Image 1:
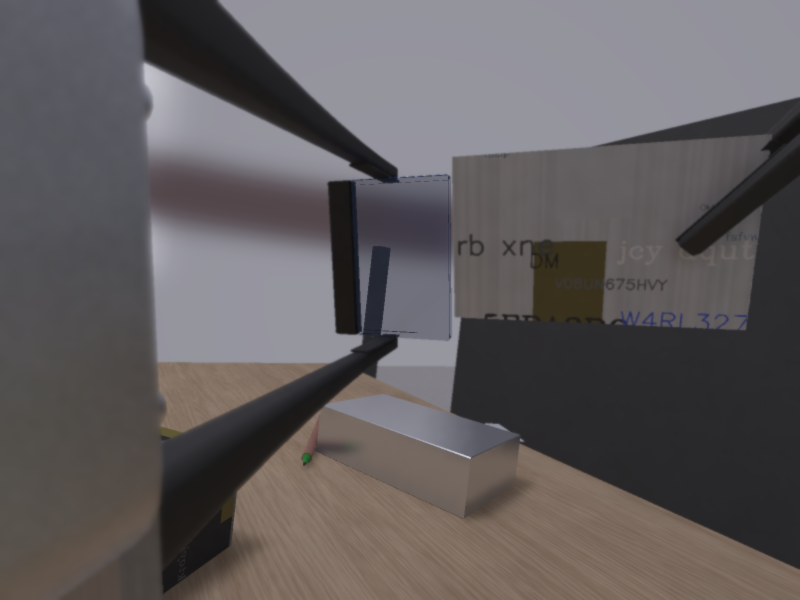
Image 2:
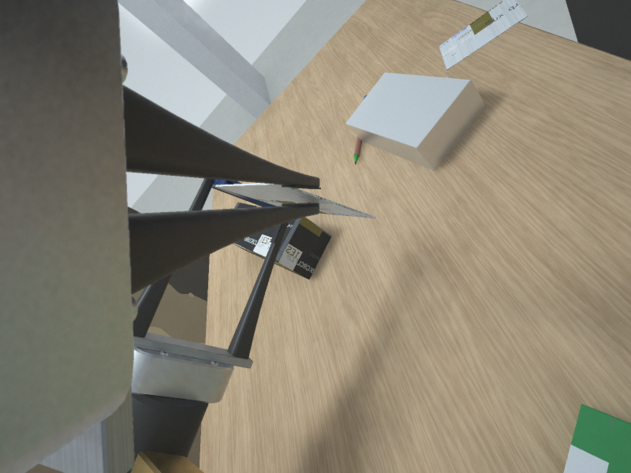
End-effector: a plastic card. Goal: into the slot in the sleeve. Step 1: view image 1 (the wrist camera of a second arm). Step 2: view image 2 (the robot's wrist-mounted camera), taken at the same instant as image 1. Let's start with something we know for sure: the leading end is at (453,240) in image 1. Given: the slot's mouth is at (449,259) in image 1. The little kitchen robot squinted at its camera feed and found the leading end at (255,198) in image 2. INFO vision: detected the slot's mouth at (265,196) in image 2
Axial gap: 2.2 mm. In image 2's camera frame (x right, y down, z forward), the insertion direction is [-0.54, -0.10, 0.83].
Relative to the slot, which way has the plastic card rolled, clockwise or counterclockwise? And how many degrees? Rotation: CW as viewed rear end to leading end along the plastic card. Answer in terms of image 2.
Counterclockwise, 3.2 degrees

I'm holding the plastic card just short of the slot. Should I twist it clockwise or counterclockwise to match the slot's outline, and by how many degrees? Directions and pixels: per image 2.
Clockwise, 3.2 degrees.

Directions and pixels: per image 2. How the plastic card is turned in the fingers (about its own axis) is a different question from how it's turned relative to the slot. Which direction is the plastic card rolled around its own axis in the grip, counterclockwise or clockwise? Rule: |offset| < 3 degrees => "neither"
Clockwise

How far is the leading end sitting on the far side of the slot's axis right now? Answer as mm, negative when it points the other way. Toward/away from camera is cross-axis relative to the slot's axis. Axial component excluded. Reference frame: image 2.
-8

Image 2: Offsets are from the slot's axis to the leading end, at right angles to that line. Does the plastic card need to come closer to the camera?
No.

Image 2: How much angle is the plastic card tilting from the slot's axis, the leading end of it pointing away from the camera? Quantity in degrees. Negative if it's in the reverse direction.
0.0

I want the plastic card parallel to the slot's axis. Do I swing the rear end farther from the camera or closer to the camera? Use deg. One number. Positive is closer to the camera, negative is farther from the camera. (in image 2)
0.0
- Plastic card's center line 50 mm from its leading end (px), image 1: (615,238)
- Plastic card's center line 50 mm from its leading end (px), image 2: (292,200)
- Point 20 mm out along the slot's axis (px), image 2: (279,196)
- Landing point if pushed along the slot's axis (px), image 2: (254,198)
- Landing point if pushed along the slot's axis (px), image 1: (447,240)

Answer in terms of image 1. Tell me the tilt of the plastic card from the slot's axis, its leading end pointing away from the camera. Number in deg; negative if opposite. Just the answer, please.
0.0
